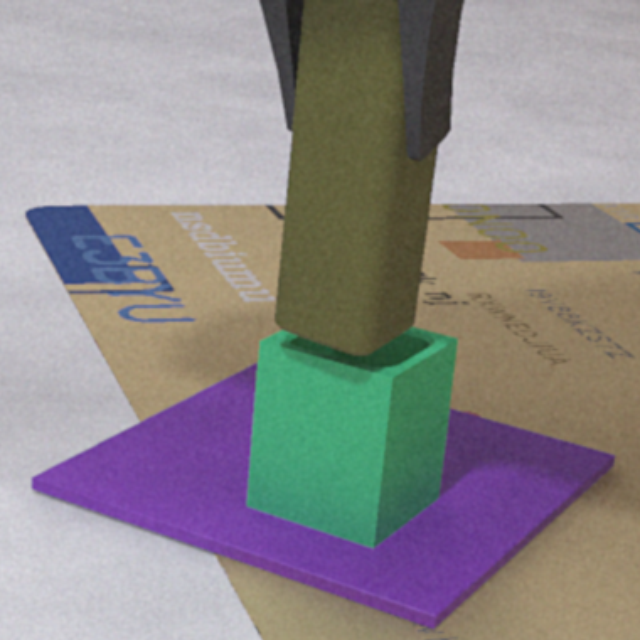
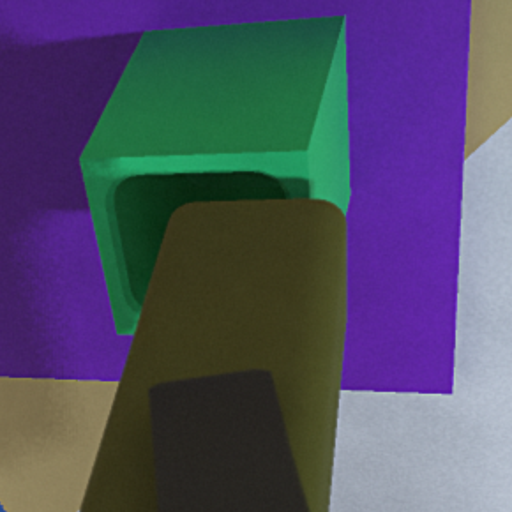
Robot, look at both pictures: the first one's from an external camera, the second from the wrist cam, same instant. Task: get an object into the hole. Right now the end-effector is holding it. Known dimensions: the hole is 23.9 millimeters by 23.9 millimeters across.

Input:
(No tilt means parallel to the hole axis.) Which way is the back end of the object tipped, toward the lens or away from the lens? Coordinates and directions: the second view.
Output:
Toward the lens
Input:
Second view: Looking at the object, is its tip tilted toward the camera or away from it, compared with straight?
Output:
away
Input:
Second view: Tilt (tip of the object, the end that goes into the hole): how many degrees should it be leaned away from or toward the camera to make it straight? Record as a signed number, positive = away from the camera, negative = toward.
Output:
-4°
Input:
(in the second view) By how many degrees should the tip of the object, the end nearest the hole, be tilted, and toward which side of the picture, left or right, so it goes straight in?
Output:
3° to the right
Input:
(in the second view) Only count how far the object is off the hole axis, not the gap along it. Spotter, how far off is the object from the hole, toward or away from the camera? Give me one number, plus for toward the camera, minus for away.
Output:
+3.5 mm
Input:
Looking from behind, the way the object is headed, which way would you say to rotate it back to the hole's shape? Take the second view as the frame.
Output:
Counterclockwise.
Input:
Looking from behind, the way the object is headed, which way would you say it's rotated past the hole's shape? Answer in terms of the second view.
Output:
Clockwise.
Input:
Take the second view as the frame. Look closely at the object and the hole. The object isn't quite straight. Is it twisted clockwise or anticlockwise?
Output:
clockwise
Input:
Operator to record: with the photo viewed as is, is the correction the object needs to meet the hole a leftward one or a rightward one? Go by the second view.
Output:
Leftward
